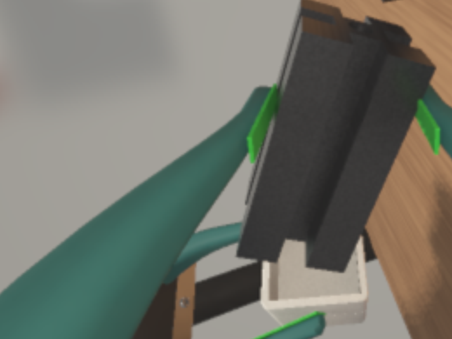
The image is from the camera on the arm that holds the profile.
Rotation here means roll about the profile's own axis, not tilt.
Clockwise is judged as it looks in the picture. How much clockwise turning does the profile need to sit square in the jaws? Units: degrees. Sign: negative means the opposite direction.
5
